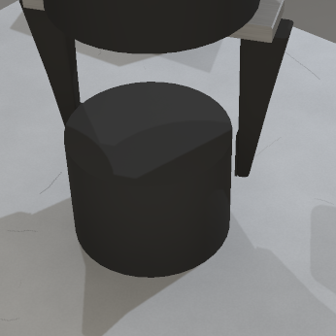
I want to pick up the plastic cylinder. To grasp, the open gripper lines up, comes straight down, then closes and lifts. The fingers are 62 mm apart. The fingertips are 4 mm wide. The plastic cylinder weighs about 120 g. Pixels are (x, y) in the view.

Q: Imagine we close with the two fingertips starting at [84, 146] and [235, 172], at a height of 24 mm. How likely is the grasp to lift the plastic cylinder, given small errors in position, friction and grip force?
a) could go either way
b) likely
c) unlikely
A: a
